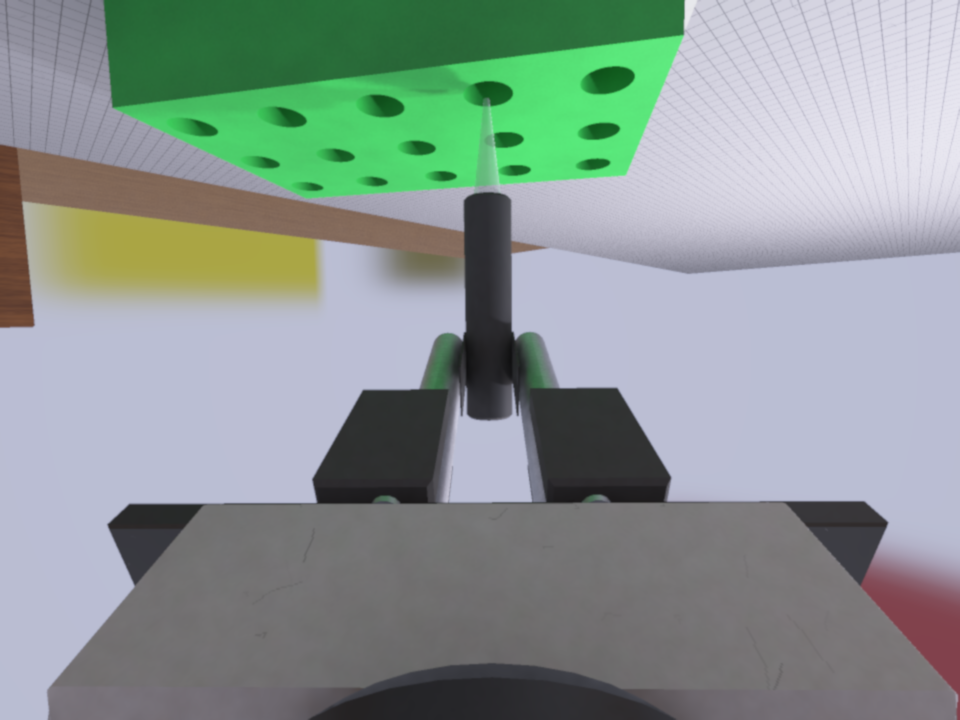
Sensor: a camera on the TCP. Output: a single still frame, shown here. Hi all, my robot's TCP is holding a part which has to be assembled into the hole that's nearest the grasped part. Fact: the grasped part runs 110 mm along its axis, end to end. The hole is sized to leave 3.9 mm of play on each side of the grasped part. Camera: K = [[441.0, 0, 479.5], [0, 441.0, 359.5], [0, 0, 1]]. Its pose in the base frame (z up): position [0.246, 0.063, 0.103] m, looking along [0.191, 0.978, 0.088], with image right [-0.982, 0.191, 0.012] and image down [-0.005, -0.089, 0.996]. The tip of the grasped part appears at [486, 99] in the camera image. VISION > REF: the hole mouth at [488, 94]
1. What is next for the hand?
It's lined up and straight, so slide it straight in.
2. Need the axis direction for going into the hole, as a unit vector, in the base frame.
[0.00, 0.00, -1.00]
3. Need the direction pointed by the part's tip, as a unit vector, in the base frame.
[0.00, 0.00, -1.00]
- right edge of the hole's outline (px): [513, 93]
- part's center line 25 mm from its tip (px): [487, 175]
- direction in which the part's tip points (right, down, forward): [-0.01, -1.00, -0.09]
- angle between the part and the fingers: 72°
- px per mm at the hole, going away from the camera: 1.5
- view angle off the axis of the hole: 64°
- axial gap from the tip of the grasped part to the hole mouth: 2.6 mm
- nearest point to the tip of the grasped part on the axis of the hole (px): [488, 102]
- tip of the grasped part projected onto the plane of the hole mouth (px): [486, 91]
